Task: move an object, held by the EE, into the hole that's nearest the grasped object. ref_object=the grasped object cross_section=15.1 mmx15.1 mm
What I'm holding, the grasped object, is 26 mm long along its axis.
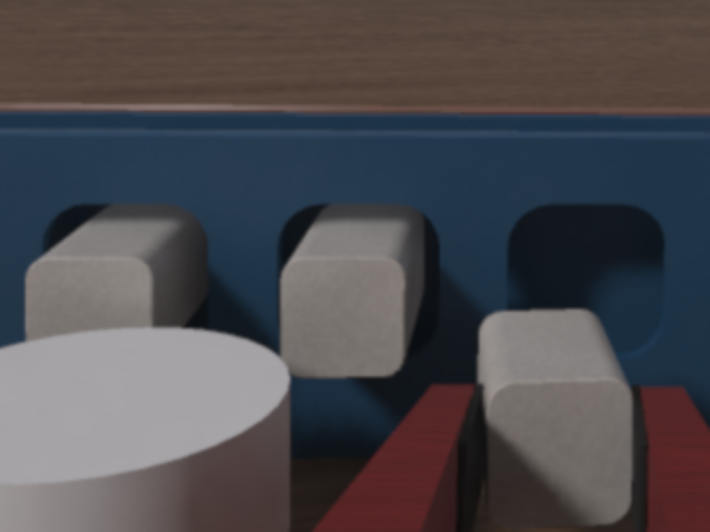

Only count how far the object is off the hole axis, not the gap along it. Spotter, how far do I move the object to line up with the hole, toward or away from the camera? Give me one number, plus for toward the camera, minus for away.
+5.4 mm
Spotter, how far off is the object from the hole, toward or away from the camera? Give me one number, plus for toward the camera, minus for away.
-5.4 mm
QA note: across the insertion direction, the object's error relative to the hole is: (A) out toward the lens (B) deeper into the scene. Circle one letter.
B
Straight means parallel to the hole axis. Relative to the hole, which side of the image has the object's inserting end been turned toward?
Left
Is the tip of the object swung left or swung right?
It's swung left.
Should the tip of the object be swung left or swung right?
It should be swung right.
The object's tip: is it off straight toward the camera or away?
Away, by 3°.
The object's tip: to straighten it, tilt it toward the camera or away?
Toward, by 3°.
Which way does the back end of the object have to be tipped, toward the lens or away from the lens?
Away from the lens
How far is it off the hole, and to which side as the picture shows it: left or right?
6.5 mm to the left
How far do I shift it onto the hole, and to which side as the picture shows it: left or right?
6.5 mm to the right
